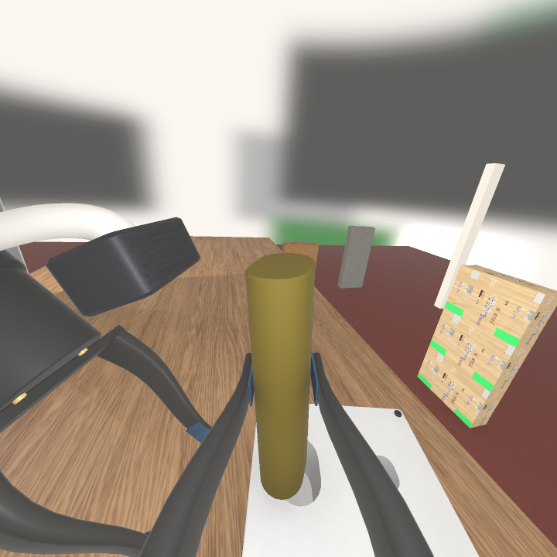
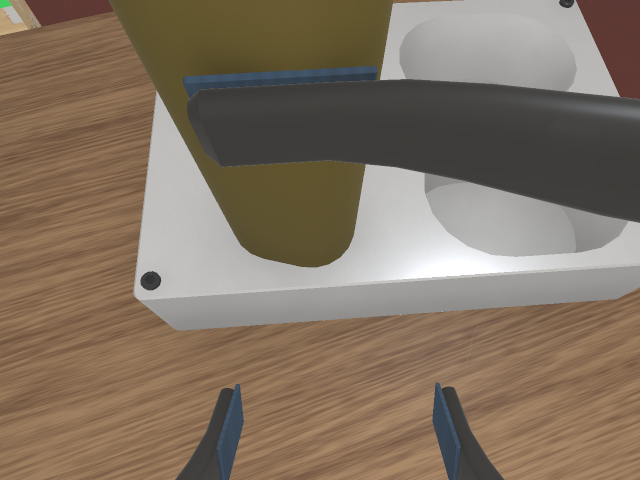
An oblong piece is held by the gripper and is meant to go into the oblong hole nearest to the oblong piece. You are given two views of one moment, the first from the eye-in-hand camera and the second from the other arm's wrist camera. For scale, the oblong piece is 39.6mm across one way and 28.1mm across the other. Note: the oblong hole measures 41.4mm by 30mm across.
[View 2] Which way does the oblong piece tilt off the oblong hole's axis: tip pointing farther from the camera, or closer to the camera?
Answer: farther
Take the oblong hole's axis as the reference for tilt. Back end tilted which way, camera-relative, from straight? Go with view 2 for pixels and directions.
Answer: Toward the camera.
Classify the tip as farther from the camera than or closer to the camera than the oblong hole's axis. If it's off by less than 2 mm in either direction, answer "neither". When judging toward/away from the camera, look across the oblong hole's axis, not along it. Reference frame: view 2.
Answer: closer
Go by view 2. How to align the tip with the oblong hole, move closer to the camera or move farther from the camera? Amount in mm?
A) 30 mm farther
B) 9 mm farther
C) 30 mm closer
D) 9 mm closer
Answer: B
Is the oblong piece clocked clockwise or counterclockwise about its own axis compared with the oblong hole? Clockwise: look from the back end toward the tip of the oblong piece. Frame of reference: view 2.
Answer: clockwise
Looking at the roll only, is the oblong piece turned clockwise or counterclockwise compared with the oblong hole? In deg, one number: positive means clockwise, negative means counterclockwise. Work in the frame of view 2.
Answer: 17
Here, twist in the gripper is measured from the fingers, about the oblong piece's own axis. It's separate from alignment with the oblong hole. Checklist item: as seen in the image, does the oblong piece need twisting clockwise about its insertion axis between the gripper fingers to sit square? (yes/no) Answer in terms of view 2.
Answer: No
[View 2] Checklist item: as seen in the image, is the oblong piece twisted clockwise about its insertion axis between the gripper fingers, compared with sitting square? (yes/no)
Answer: Yes
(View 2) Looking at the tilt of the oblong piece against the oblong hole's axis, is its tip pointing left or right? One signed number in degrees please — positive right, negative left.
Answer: 1
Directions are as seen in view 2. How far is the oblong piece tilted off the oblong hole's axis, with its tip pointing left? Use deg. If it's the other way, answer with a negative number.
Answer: -1
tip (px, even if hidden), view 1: (284, 464)
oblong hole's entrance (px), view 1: (297, 466)
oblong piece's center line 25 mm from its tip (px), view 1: (283, 439)
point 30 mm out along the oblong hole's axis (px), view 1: (302, 437)
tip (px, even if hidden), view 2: (293, 223)
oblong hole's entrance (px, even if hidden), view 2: (293, 200)
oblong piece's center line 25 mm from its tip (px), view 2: (287, 187)
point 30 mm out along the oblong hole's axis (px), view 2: (286, 144)
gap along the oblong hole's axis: 1 mm
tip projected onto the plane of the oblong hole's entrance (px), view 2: (293, 225)
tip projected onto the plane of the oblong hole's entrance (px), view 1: (284, 465)
